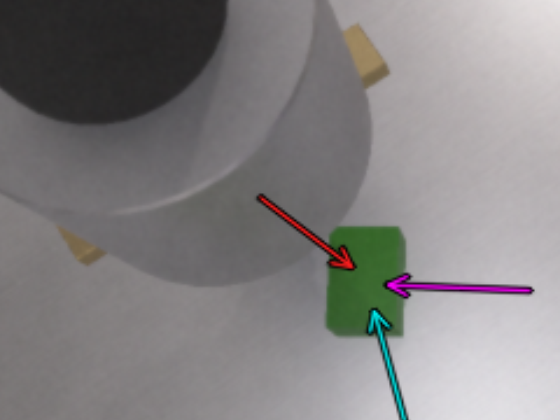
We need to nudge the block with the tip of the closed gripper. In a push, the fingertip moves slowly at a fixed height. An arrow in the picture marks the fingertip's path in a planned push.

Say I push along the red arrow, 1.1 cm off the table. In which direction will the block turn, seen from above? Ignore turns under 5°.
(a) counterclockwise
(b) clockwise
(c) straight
b
